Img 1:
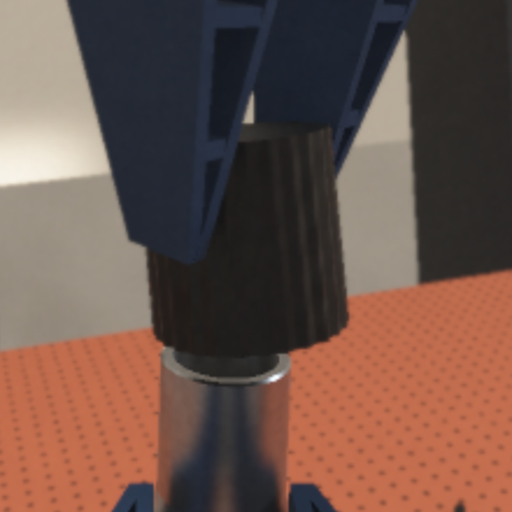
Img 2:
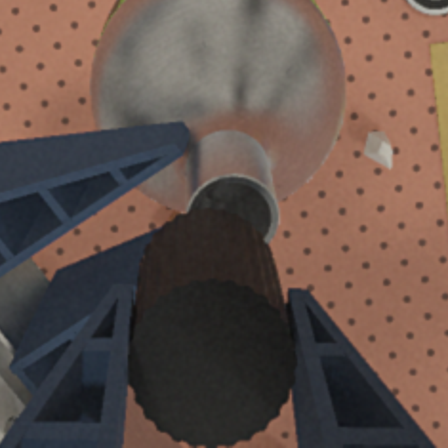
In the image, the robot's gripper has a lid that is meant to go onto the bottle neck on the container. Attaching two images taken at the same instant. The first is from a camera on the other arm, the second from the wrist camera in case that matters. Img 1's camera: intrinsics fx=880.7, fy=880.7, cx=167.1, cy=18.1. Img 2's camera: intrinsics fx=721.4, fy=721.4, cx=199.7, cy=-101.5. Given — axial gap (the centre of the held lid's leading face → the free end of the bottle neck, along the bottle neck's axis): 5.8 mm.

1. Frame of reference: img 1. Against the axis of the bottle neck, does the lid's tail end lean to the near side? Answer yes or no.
No
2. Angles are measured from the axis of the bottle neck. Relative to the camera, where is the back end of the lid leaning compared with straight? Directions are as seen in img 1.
Away from the camera
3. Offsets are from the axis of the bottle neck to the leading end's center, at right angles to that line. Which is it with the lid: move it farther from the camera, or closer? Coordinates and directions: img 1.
Move it farther from the camera, 5.8 mm.
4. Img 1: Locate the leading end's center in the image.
(250, 323)
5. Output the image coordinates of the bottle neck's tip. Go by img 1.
(225, 354)
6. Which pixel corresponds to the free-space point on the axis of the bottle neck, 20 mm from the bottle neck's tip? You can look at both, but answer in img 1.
(232, 165)
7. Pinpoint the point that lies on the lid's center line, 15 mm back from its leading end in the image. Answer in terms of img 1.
(236, 169)
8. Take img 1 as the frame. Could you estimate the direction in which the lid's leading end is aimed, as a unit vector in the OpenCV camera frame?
[0.09, 1.00, -0.04]
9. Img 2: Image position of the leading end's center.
(207, 276)
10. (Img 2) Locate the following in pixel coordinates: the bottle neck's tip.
(233, 218)
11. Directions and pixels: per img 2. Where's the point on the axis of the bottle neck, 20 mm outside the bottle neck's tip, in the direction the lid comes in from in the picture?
(244, 318)
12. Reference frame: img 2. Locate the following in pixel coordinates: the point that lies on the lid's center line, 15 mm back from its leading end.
(211, 344)
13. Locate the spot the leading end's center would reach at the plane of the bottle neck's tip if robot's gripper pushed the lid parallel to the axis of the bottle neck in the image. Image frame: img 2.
(206, 250)
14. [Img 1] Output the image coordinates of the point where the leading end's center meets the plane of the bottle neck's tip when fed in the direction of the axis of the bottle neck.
(247, 381)
